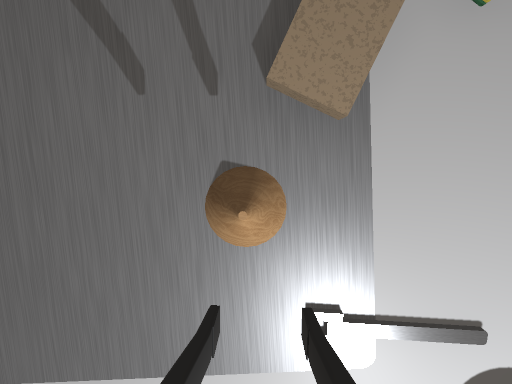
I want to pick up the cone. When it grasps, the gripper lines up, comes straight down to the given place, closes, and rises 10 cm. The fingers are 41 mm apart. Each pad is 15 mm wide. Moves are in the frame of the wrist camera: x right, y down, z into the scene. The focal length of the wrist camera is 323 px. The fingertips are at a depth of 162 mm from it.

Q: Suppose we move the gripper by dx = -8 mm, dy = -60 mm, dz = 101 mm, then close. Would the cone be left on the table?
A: Yes.

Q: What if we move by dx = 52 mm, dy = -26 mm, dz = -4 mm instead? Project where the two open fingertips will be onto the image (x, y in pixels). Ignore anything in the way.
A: [324, 269] and [409, 271]
